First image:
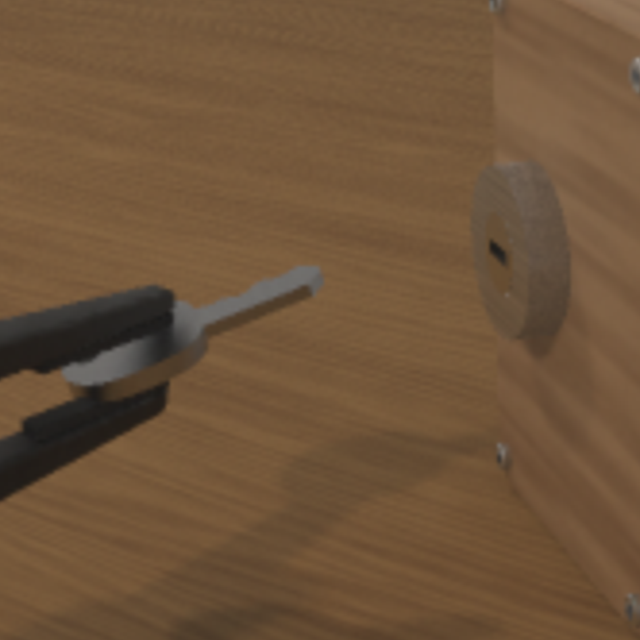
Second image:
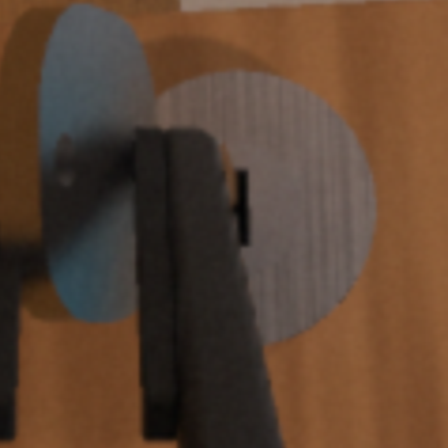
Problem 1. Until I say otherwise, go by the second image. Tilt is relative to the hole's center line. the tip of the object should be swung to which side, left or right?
left
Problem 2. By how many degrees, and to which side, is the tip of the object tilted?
16° to the right
